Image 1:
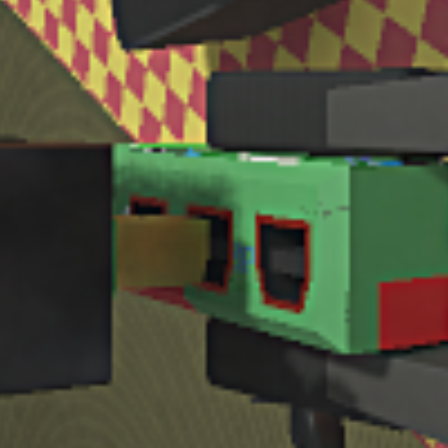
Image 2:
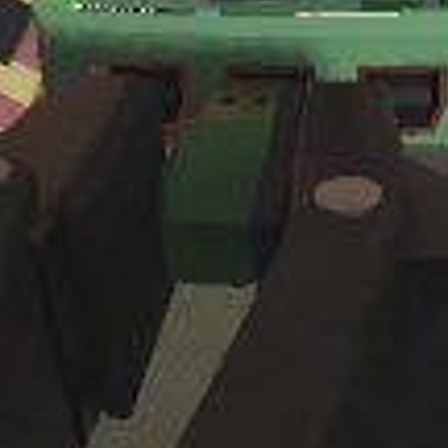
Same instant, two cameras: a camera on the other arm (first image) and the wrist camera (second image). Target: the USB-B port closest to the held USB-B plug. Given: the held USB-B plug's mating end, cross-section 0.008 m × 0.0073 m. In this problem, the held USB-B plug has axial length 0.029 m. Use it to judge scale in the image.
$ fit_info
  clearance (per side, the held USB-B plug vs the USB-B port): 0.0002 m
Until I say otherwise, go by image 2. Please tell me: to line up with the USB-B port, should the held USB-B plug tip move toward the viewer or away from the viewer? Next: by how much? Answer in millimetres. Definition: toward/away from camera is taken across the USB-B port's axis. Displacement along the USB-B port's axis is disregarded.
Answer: toward, 0.7 mm
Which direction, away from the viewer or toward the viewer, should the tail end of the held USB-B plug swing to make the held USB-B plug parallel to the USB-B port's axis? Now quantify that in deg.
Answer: away, 1 degree
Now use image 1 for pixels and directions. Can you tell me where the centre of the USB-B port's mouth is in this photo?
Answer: (209, 248)
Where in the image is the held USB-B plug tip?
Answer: (191, 249)
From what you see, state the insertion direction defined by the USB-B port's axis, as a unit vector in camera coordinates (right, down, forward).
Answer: [0.86, 0.00, 0.51]
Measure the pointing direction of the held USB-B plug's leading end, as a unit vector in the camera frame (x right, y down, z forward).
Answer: [0.86, 0.02, 0.52]
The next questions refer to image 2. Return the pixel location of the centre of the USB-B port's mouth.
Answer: (272, 100)
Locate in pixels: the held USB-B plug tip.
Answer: (254, 106)
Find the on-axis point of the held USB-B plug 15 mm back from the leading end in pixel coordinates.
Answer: (233, 173)
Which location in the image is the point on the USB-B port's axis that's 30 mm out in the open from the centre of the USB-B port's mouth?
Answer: (231, 257)
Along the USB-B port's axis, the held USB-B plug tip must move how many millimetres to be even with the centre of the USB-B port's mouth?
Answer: 1.2 mm
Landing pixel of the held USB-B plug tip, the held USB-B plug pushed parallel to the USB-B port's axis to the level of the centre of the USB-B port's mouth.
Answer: (255, 101)
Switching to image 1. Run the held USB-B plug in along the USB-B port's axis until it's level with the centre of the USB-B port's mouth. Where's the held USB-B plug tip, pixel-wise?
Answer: (200, 248)
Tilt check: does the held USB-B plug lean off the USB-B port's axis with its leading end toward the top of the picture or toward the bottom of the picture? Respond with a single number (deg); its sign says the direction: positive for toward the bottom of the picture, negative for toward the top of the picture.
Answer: 1
